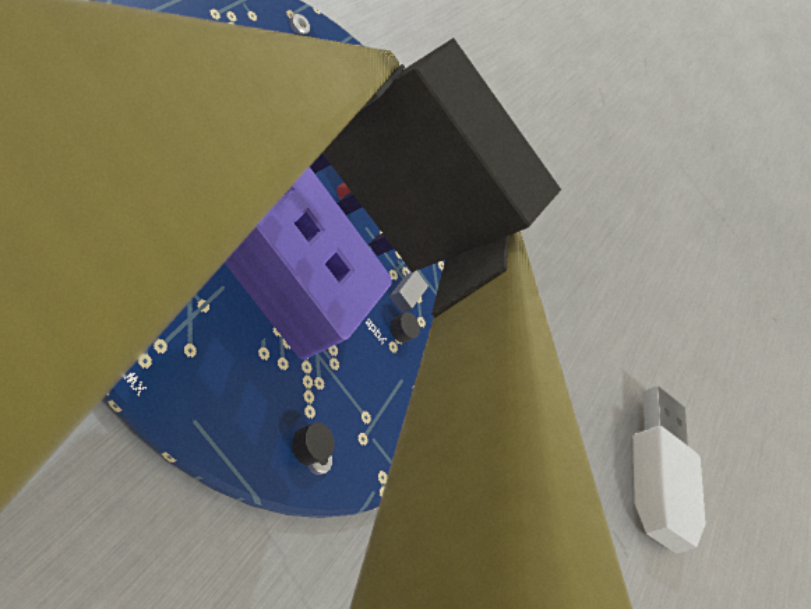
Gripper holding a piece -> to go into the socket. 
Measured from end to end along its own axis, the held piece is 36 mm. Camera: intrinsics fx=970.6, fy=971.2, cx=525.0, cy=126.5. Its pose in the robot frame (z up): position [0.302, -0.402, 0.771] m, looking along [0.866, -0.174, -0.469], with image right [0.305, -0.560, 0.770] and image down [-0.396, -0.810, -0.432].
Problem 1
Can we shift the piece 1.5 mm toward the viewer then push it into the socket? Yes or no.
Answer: No. Tilt the piece's rear end 15° away from the viewer, pivoting on its tip. Then make that move, and slide it straight in.
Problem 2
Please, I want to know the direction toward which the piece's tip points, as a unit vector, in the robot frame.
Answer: [0.27, -0.01, -0.96]
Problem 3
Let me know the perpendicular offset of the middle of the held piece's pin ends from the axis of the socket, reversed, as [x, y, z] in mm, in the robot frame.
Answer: [-1.5, 0.3, 0.0]
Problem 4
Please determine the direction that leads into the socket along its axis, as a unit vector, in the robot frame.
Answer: [0.00, 0.00, -1.00]
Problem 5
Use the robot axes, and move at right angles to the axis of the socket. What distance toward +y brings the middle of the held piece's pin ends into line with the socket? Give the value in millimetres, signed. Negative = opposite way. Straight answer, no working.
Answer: 0.3
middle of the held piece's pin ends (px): [346, 204]
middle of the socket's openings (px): [309, 225]
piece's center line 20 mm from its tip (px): [421, 166]
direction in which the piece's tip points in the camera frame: [-0.65, 0.32, 0.69]
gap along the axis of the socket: 7.2 mm
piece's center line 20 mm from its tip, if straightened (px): [441, 150]
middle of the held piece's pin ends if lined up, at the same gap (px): [340, 207]
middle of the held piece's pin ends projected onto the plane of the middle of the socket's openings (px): [315, 222]
